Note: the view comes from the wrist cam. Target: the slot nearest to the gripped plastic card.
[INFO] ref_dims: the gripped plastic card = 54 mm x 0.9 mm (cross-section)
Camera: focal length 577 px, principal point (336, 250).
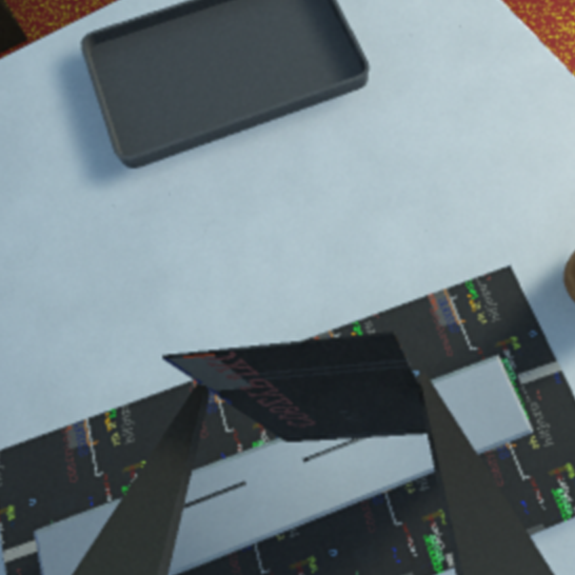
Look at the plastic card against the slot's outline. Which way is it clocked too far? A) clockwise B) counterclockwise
A
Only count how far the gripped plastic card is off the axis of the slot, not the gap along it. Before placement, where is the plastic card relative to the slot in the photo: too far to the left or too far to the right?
It's too far to the left.
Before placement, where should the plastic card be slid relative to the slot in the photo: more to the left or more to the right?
It should be slid more to the right.
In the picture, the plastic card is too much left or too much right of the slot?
Too much left
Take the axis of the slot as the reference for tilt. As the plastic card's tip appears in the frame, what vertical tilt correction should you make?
Tip tilted up
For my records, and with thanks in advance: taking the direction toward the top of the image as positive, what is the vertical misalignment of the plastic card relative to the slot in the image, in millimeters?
-1.4 mm
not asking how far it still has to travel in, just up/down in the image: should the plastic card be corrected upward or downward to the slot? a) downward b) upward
b
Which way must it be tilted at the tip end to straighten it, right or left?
left
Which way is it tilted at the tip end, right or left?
right
